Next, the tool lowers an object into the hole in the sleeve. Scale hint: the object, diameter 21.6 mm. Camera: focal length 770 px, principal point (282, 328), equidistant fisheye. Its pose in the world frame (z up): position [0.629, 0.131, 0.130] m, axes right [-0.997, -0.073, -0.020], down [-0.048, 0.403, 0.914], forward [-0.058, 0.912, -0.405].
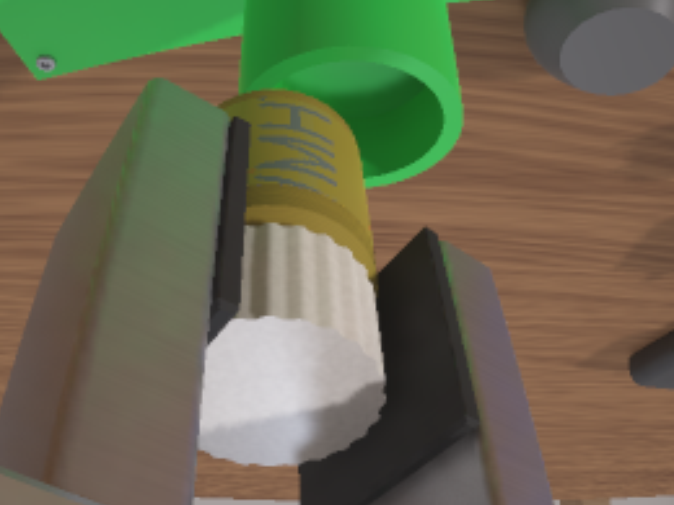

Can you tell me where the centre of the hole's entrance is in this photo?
(350, 125)
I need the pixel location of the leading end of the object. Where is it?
(272, 157)
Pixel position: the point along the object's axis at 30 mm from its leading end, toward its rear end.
(270, 326)
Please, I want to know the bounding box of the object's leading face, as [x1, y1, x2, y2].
[203, 96, 342, 213]
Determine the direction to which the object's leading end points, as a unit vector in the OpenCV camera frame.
[0.00, -0.71, 0.71]
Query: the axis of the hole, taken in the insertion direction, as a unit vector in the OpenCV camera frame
[0.02, -0.91, 0.40]
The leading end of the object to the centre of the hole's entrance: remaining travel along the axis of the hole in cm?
0.6 cm
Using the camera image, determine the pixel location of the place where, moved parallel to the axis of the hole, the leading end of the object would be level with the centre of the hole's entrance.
(274, 118)
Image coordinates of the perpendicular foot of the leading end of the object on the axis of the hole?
(351, 164)
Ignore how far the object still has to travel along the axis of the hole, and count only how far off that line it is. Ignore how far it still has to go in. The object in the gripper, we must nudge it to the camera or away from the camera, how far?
Away from the camera, 1 mm.
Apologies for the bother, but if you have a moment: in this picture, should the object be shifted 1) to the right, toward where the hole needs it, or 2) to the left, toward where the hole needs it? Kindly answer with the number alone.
1
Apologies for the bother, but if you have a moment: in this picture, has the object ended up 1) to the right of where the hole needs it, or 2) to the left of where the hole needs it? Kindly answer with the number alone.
2
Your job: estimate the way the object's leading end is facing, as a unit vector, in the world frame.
[0.00, 0.36, -0.93]
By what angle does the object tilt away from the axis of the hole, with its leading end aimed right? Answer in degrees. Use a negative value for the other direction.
-2
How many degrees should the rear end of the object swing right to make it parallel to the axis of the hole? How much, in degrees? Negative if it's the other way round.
-2
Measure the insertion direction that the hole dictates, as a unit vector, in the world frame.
[0.00, 0.00, -1.00]
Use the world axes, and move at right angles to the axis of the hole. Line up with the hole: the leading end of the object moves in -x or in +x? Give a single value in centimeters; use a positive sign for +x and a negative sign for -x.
-1.0
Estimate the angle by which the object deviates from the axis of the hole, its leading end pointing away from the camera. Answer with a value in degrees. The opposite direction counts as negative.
+21
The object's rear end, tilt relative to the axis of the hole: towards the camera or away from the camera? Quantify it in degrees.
towards, 21°
